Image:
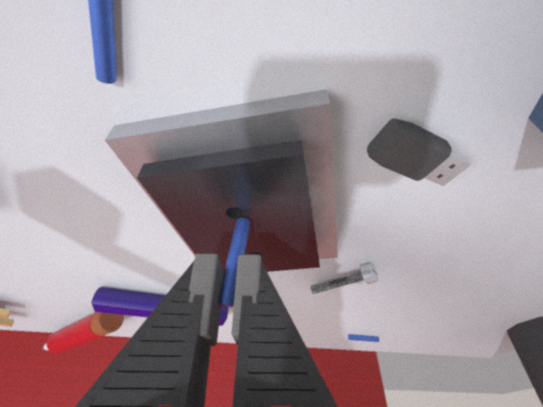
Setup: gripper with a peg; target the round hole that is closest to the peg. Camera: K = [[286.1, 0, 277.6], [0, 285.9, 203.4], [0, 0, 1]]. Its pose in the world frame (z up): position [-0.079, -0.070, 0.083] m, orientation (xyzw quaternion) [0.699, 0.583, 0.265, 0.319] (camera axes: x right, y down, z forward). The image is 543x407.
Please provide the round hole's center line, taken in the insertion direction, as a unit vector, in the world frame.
[0.00, 0.00, -1.00]
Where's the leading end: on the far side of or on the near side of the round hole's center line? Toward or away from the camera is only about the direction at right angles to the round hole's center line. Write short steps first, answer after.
Leading end at (243,221), round hole at (235,213)
Gap along the axis ≈ 2.2 mm
Pushed straight in, it lands at (244,216)
Its miss has a component of 2.5 px to the far side
Scale that way ≈ 1.7 px/mm
Offset = 2.5 / 1.7 = 1.5 mm
Answer: far side
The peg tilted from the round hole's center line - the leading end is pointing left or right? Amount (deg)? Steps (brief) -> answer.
Leading end at (243,221)
20 mm back along its center line: (231,275)
If it were straight, that would be at (238,271)
The difference has a component of 6.3 px left
At about 3.13 px/mm, that's 6.3 / 3.13 = 2.0 mm
Its back end leans asin(2.0 / 20) = 6° that way, so its leading end points right
Answer: right, 6°
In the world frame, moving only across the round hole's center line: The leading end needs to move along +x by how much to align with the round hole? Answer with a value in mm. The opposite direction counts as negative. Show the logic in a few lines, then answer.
Move right ≈ -3.4 mm, along [0.35, 0.94, 0.00]
Move to the far side ≈ -1.5 mm, along [0.94, -0.35, 0.00]
x: -3.4 × 0.35 + -1.5 × 0.94 = -2.6 mm
Answer: -2.6
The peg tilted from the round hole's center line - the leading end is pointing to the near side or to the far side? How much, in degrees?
near side, 12°
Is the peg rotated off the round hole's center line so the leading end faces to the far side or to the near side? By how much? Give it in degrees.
near side, 12°
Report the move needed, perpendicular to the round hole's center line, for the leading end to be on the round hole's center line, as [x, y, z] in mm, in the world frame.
[-2.6, -2.7, 0.0]
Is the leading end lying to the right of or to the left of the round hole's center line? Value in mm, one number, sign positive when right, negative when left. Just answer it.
+3.4
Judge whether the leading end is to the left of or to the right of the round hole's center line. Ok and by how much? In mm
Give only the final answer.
right, 3.4 mm
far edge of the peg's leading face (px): (243,224)
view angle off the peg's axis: 65°
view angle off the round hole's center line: 51°
